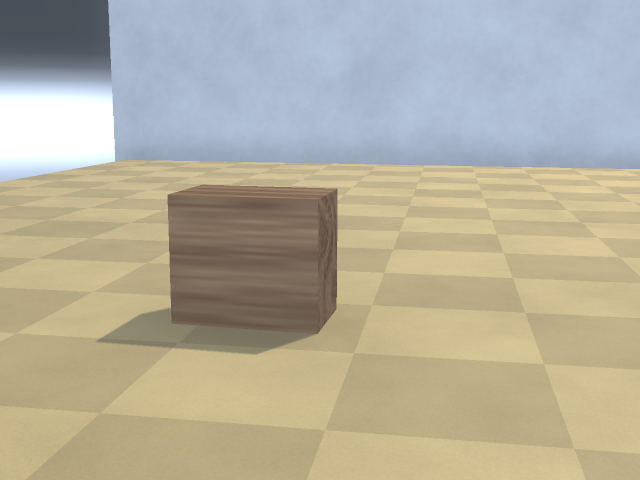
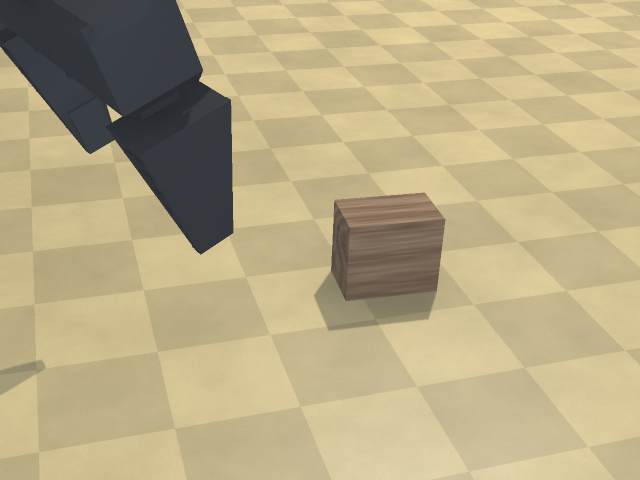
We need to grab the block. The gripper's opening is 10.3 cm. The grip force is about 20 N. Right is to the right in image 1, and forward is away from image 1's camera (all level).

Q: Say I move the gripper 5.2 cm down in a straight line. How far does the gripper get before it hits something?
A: All the way
